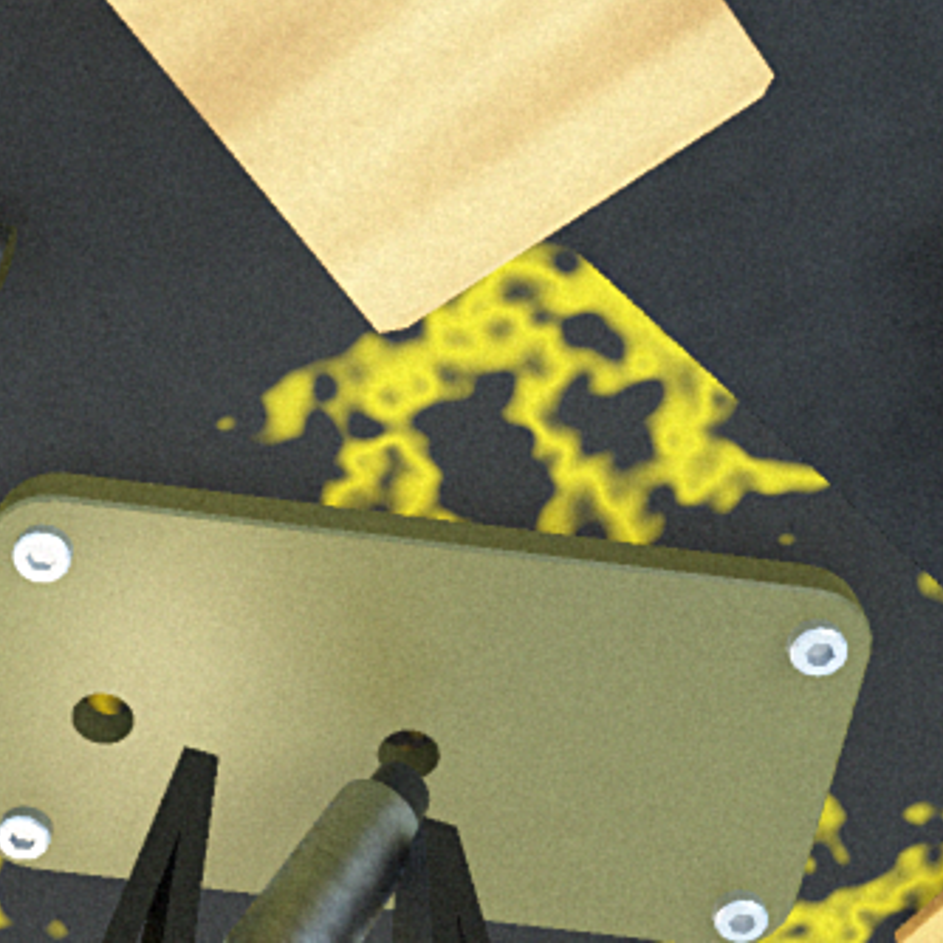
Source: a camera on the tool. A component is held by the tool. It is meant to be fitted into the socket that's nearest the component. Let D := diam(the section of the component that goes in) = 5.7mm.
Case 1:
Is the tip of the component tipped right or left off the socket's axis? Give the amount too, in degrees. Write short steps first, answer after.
Tip at (403, 788)
10 mm back along its center line: (349, 864)
If it were straight, that would be at (403, 884)
The difference has a component of 54.4 px left
At about 11.9 px/mm, that's 54.4 / 11.9 = 4.6 mm
Its rear end leans asin(4.6 / 10) = 27° that way, so its tip points right
So: 27 degrees right

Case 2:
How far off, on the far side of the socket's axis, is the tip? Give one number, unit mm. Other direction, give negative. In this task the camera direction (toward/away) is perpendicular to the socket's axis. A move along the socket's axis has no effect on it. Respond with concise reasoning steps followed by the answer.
Tip at (403, 788), socket at (408, 755)
Gap along the axis ≈ 5.1 mm
Pushed straight in, it lands at (402, 745)
Its miss has a component of 10.0 px closer to the camera
Scale that way ≈ 8.45 px/mm
Offset = 10.0 / 8.45 = 1.2 mm
So: -1.2

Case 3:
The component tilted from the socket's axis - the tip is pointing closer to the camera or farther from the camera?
Farther
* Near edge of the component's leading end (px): (404, 761)
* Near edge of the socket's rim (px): (408, 729)
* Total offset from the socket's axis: 1.3 mm
